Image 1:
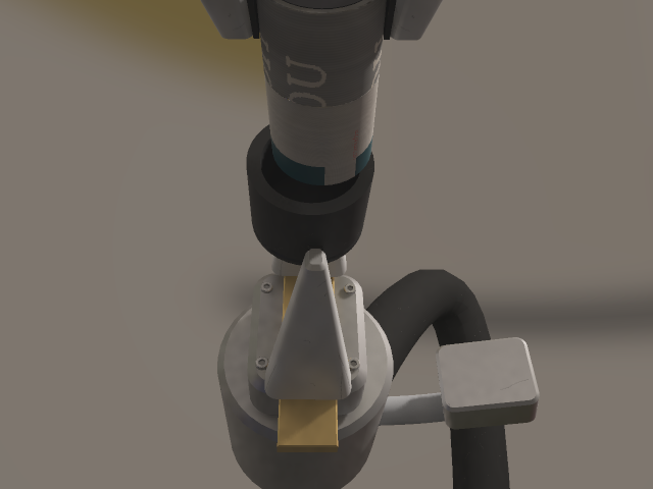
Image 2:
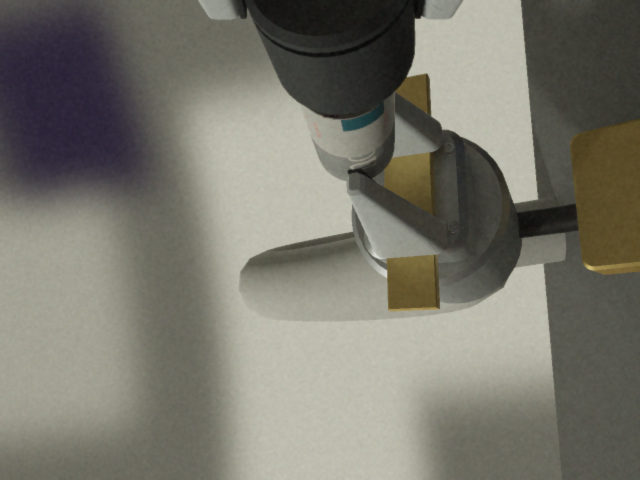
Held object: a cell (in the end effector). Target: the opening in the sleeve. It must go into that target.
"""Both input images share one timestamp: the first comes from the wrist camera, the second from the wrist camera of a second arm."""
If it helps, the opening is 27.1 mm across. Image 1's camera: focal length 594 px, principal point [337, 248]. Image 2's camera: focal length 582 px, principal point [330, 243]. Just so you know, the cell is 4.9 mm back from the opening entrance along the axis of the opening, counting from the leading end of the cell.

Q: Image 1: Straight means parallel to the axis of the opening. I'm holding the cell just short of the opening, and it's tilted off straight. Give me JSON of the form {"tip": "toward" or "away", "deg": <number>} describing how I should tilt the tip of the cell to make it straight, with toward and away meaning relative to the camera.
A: {"tip": "away", "deg": 2}
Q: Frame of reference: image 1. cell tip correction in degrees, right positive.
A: -3
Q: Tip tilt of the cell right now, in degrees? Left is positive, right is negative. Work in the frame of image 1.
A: -3°
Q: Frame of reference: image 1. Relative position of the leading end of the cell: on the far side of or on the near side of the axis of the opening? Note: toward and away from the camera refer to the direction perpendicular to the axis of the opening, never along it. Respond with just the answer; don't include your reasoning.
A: Far side
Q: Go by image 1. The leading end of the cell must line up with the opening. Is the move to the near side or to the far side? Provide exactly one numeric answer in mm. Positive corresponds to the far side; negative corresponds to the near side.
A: -1.0
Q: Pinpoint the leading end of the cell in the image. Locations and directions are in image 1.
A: [321, 147]
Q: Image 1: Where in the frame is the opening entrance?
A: [310, 161]
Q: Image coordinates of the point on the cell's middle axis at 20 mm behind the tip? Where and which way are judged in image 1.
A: [321, 89]
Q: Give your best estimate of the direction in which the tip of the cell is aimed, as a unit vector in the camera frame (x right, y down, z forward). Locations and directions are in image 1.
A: [-0.02, 0.54, 0.84]
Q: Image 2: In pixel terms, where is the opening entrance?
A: [343, 49]
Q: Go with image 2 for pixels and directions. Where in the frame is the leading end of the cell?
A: [342, 70]
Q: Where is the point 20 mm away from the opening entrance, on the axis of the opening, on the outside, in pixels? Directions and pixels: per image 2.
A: [352, 91]
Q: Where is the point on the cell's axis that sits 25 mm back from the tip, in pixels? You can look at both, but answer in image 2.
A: [350, 113]
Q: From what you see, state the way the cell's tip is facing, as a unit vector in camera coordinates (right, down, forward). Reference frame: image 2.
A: [-0.10, -0.21, -0.97]
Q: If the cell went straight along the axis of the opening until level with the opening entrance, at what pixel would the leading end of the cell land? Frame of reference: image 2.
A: [340, 60]
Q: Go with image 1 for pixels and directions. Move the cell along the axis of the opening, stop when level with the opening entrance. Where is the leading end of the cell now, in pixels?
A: [321, 159]
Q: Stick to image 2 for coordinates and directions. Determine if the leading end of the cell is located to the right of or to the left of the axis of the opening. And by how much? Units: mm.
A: 1.3 mm left
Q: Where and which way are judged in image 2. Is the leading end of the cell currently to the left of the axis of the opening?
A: Yes
